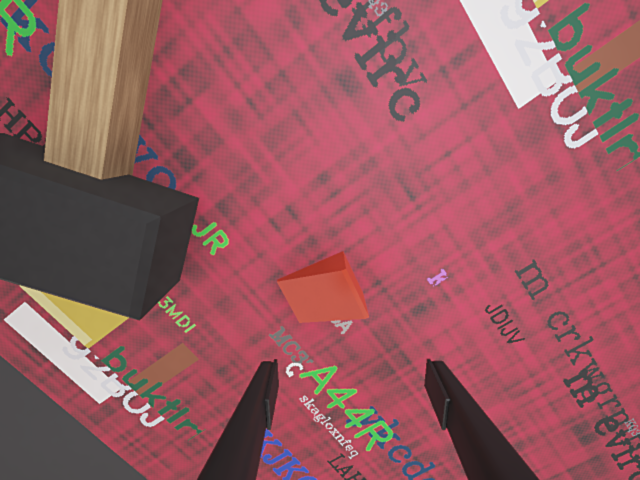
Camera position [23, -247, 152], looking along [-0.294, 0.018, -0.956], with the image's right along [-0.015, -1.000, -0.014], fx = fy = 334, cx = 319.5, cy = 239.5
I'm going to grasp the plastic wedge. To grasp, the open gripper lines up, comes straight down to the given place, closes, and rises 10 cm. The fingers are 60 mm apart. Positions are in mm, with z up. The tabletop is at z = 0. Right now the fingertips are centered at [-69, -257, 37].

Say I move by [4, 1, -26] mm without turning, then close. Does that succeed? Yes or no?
No

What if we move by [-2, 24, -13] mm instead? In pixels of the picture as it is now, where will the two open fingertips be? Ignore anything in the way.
[229, 356] and [362, 355]
